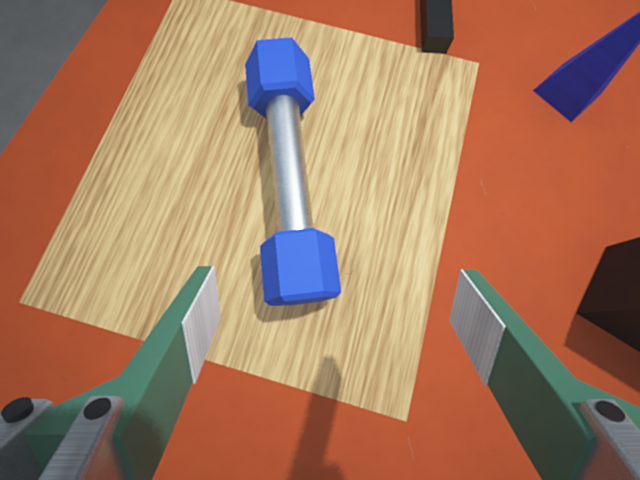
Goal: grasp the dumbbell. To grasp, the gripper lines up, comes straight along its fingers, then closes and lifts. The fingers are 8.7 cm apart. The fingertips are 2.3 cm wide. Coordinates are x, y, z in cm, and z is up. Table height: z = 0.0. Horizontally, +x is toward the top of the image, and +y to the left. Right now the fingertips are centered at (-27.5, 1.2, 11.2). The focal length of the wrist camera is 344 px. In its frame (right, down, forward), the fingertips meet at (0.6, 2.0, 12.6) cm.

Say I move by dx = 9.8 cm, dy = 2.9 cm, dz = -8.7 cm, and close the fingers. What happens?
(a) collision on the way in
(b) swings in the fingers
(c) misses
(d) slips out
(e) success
e
